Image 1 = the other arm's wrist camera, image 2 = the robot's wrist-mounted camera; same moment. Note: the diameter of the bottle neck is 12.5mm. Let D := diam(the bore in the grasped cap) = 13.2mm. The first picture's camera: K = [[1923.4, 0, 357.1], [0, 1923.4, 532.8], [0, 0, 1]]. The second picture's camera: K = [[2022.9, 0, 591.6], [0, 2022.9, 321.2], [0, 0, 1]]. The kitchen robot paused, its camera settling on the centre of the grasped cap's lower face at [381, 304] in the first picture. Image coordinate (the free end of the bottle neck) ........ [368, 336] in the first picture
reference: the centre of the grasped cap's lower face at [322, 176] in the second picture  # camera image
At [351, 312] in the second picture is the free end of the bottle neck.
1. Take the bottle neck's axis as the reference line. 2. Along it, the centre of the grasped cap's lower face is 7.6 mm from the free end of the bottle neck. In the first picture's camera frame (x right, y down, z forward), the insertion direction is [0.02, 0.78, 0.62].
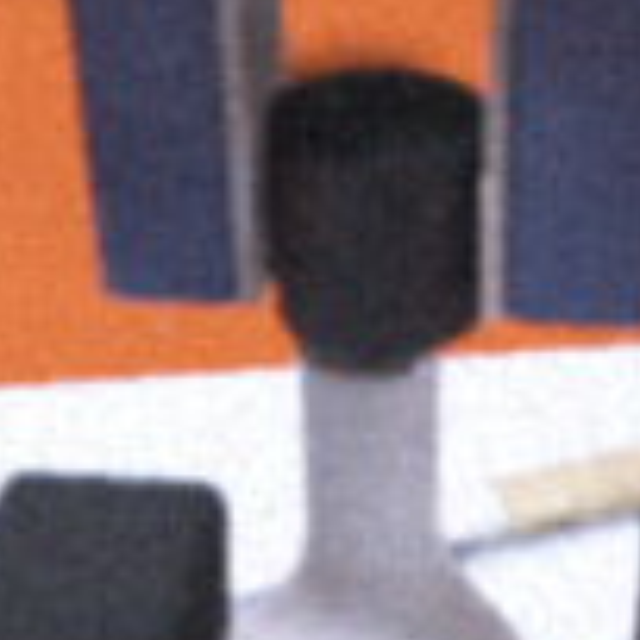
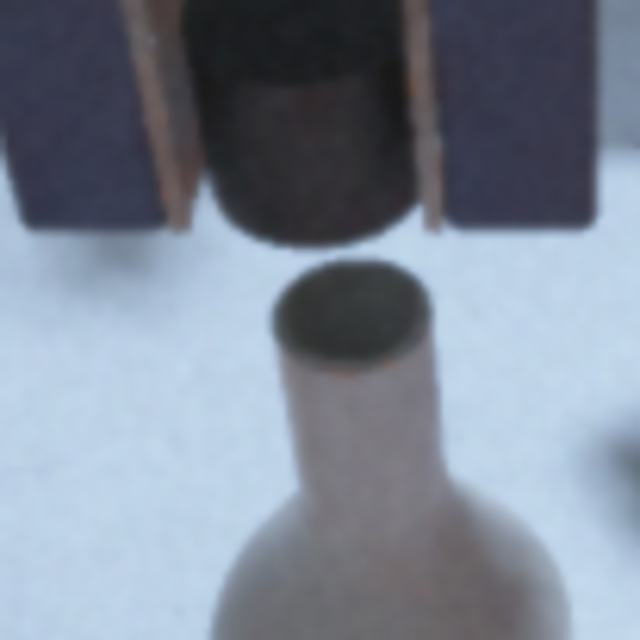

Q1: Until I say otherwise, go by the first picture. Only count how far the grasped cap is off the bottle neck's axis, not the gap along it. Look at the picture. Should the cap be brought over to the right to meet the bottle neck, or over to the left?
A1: left

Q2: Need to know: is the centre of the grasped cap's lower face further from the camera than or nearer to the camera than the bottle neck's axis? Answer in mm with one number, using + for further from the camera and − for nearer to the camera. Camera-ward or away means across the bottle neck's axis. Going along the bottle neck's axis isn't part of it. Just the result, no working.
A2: -7.3

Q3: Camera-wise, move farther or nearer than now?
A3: Farther

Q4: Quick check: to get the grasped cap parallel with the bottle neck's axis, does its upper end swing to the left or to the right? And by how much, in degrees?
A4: 0°
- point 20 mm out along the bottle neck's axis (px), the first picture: [363, 115]
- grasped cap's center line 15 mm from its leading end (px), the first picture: [378, 127]
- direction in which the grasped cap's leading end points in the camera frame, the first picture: [0.02, 0.79, 0.62]
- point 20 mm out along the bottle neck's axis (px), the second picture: [326, 113]
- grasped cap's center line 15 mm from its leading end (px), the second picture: [301, 20]
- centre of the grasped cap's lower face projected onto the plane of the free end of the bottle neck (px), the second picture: [331, 247]
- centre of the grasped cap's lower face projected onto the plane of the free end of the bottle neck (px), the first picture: [382, 385]
